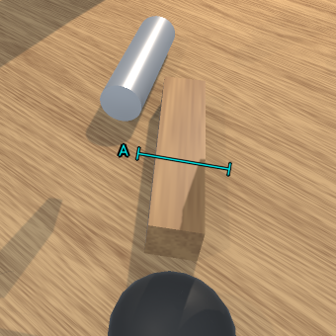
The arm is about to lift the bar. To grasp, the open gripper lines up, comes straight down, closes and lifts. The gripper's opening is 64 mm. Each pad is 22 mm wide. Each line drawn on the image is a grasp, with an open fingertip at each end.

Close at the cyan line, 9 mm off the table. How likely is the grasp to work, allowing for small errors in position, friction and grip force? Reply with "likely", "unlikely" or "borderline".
likely
